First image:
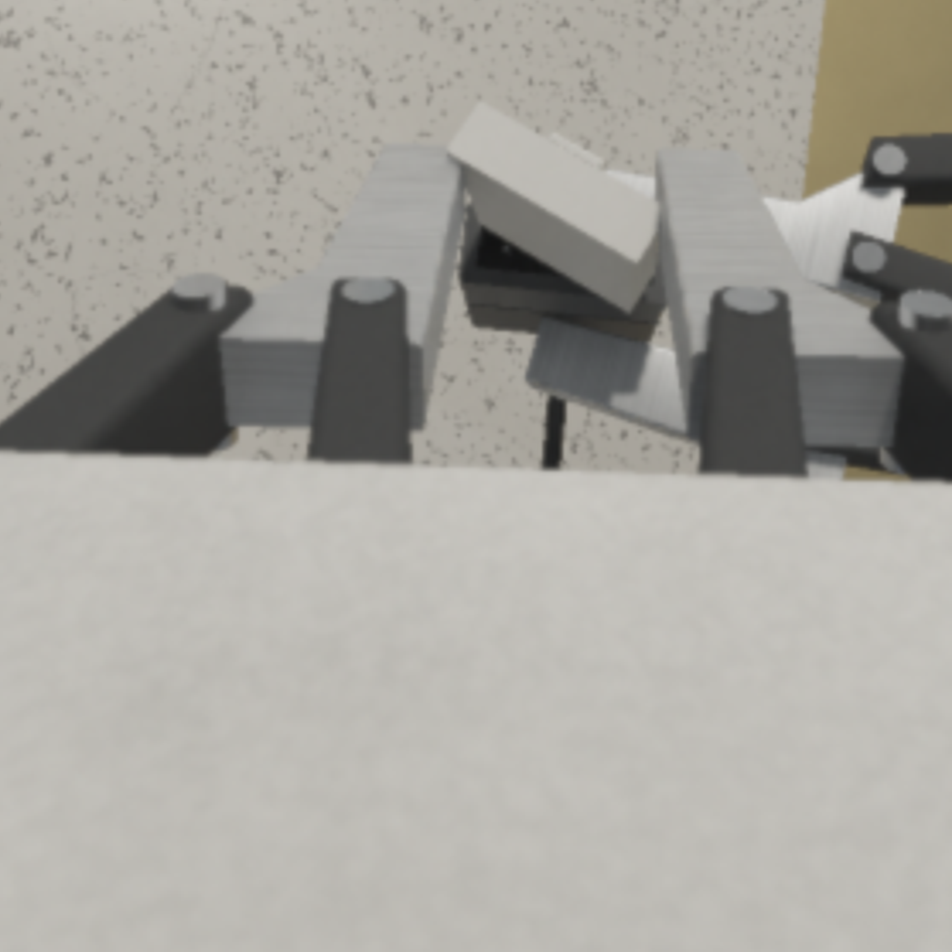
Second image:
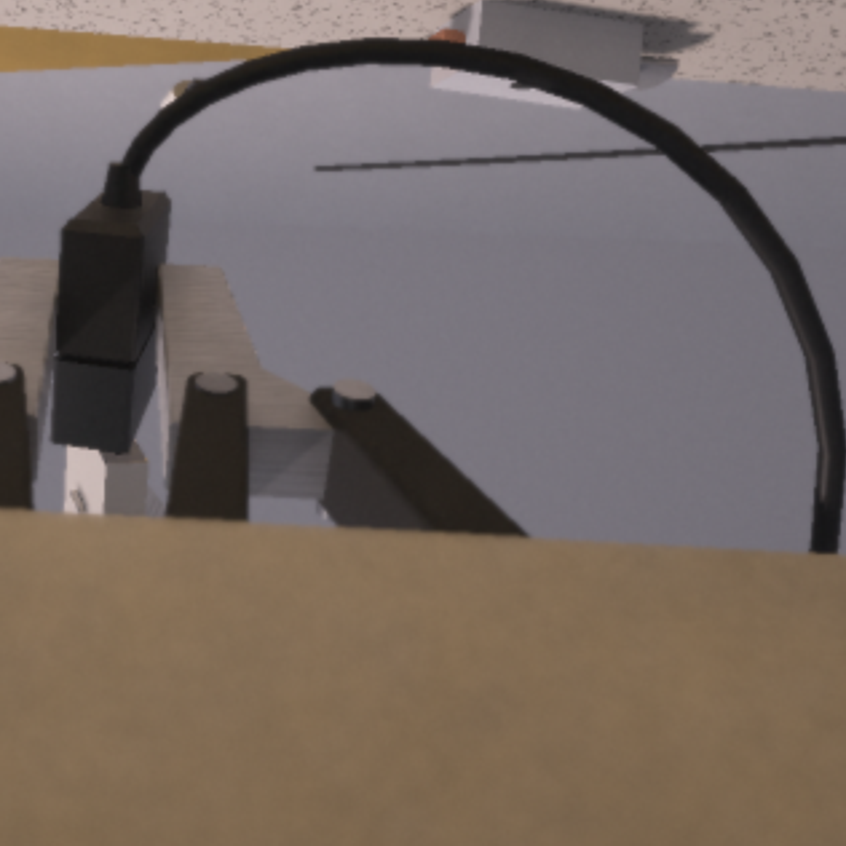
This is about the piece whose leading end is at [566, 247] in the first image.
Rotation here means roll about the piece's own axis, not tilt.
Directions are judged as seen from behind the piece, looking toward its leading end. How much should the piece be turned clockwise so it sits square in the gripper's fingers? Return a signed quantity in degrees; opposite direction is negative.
-31

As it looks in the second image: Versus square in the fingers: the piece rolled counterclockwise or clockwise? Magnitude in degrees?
31 deg counterclockwise

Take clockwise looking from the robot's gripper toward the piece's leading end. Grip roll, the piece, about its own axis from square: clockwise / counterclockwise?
Clockwise

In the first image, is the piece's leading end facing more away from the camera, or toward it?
Away

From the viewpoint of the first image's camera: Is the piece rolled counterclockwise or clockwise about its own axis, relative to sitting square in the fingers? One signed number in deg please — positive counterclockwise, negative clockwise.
-31
